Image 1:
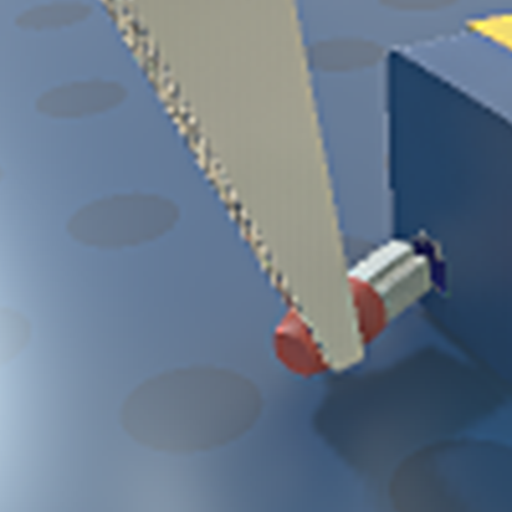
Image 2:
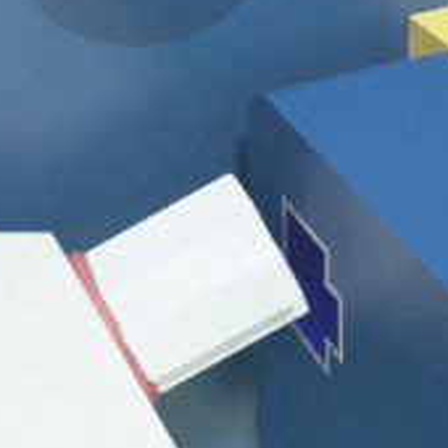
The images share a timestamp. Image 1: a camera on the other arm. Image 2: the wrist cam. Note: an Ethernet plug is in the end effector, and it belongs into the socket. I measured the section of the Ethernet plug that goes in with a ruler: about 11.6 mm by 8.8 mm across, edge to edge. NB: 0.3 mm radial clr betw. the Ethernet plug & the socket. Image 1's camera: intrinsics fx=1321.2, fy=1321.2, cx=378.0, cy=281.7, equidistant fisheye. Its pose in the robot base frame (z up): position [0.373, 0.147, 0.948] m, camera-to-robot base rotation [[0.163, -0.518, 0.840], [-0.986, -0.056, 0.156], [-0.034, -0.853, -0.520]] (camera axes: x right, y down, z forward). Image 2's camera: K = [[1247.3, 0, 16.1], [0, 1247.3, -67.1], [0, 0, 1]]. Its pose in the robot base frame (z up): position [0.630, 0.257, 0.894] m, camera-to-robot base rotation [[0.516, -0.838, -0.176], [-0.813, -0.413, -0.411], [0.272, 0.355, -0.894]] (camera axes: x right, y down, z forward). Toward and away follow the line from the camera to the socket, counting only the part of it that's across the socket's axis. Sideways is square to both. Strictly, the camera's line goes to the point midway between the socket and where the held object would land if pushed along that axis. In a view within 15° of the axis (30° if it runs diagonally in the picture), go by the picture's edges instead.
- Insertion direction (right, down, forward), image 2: [0.96, -0.19, 0.21]
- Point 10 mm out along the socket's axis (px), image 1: (385, 278)
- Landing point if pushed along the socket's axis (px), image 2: (296, 233)
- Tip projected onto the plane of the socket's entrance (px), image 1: (418, 263)
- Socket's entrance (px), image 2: (305, 285)
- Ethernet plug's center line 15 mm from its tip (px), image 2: (120, 323)
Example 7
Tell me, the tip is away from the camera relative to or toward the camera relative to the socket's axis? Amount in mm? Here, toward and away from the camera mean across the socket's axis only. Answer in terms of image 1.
Away, 4.6 mm
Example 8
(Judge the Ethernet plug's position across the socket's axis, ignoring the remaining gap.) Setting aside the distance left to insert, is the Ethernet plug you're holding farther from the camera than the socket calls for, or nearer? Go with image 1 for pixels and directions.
Farther
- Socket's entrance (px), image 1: (429, 265)
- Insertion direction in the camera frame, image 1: [0.88, -0.28, 0.40]
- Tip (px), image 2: (270, 240)
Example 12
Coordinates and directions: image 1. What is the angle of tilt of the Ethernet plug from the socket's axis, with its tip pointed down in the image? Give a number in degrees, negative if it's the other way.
-15.5
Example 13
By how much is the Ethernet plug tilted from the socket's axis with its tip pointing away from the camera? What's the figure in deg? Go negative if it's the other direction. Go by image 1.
15.8
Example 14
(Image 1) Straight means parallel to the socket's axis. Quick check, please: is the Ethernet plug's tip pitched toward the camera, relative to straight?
No
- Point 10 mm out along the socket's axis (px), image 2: (200, 314)
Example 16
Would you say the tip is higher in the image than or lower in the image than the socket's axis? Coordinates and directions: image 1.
Higher
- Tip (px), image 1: (407, 266)
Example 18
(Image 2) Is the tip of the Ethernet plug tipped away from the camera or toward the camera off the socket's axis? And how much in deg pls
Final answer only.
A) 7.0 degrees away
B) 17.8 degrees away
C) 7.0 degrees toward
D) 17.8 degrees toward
D
